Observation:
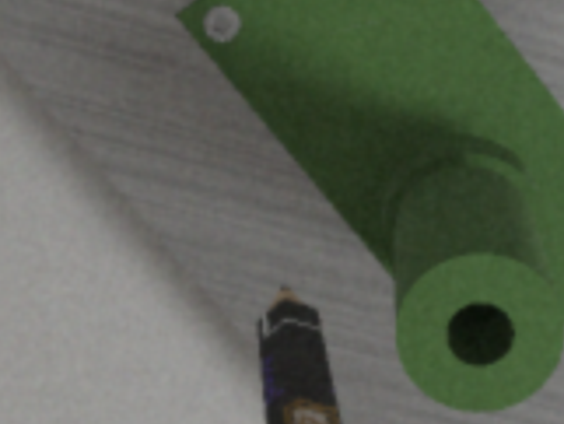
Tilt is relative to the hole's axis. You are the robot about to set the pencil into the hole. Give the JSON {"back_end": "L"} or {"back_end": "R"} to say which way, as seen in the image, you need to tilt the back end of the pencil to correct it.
{"back_end": "L"}
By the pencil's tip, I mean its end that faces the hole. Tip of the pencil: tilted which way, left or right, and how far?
6° to the left
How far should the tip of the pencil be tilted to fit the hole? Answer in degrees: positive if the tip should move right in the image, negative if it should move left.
+6°
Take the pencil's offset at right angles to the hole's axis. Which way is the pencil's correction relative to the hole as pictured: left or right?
Right
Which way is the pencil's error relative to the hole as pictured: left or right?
Left
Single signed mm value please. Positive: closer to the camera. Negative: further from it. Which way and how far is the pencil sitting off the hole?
7.6
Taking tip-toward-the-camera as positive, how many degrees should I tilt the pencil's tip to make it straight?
3 degrees
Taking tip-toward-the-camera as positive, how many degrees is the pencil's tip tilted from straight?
-3 degrees
